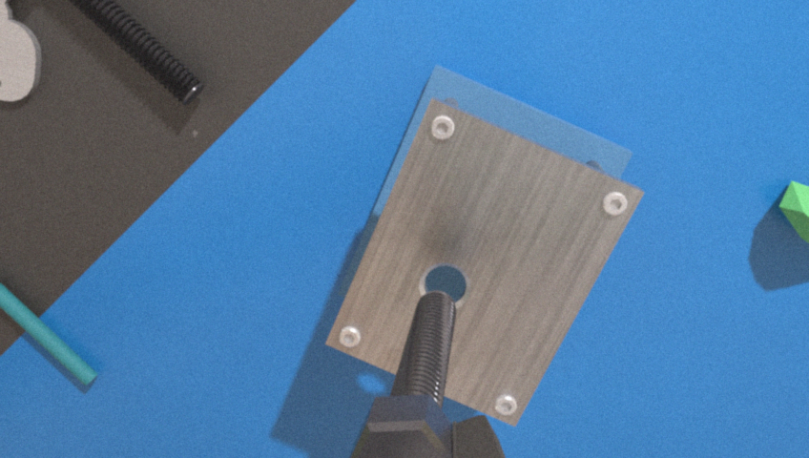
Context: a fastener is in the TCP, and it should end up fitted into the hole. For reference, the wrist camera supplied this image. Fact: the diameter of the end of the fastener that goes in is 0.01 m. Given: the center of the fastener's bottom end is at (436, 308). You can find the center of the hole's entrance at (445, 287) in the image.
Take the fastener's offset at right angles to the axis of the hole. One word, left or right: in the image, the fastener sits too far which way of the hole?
left
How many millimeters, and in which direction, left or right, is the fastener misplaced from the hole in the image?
1.3 mm, left
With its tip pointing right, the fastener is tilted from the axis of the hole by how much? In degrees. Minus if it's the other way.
1
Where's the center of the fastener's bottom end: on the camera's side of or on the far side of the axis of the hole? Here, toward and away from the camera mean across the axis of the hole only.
camera's side
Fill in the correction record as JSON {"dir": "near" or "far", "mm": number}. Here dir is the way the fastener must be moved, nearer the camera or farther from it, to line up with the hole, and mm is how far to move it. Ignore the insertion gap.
{"dir": "far", "mm": 1.8}
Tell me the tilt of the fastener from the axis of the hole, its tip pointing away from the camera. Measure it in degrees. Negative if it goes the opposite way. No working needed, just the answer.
2
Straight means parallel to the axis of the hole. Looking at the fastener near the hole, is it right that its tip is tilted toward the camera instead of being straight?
No
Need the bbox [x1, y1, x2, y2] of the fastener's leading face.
[417, 290, 456, 326]
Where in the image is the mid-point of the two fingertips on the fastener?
(414, 449)
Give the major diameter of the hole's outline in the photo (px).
42 px
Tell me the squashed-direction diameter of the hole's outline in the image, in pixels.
39 px
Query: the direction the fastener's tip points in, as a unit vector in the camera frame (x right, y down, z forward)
[0.13, -0.25, 0.96]
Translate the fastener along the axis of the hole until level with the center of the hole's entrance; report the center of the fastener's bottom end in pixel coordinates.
(441, 280)
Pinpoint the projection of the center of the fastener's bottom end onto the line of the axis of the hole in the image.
(440, 316)
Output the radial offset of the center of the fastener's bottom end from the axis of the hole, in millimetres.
2.2 mm
